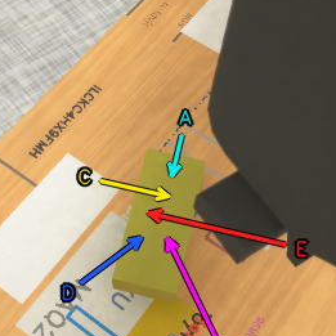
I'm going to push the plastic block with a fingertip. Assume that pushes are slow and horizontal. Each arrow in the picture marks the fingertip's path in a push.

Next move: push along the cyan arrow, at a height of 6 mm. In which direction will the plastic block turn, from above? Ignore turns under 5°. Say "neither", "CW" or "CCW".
neither

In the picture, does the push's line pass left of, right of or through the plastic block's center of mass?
Through it

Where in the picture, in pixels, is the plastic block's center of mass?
[160, 223]

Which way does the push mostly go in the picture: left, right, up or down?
down

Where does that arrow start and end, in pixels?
From [181, 135] to [172, 175]
